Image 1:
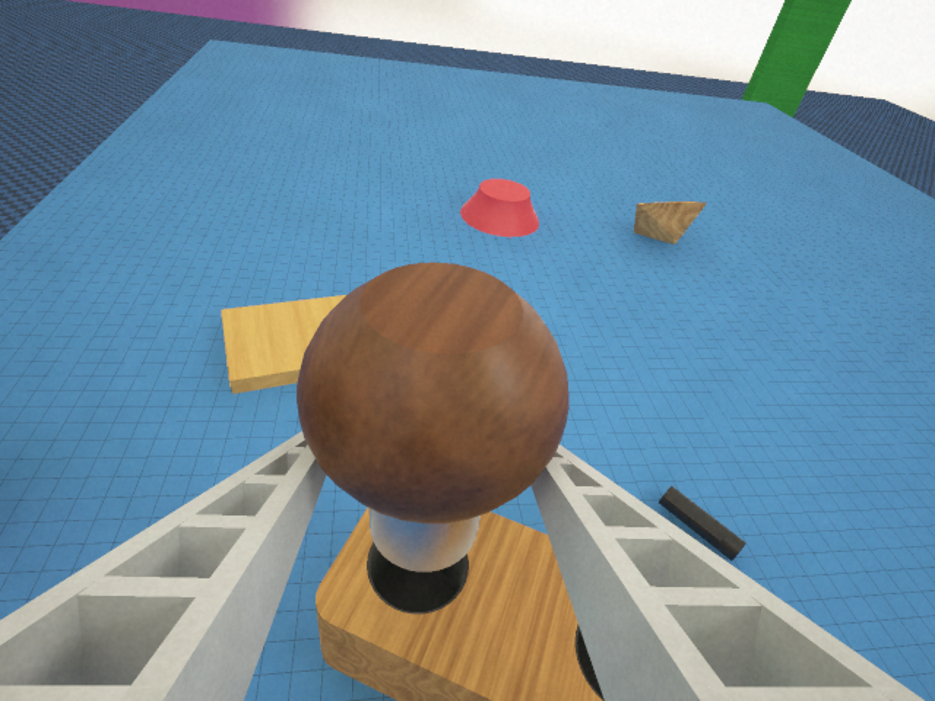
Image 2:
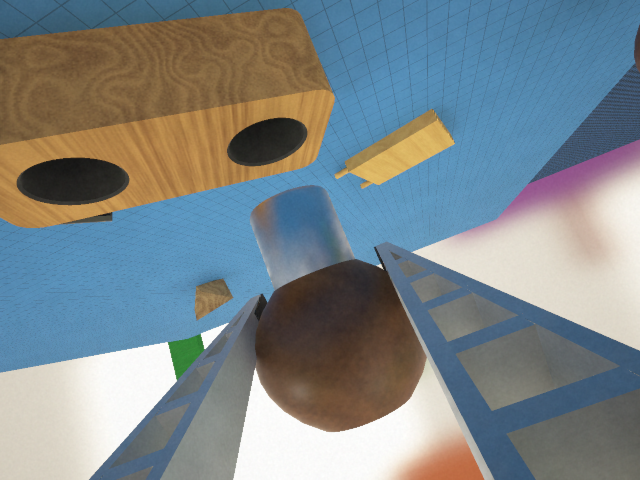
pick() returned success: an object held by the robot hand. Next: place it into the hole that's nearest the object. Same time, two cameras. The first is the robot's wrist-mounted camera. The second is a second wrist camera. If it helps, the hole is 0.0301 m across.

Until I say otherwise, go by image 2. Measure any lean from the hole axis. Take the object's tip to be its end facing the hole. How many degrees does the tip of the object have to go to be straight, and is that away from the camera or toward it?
2°, away from the camera
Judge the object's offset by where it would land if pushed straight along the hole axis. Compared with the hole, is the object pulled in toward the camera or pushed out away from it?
Pulled in
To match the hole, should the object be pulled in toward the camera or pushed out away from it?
Pushed out
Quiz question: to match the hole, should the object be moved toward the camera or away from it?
Away from it
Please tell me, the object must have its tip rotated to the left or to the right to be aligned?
To the right.
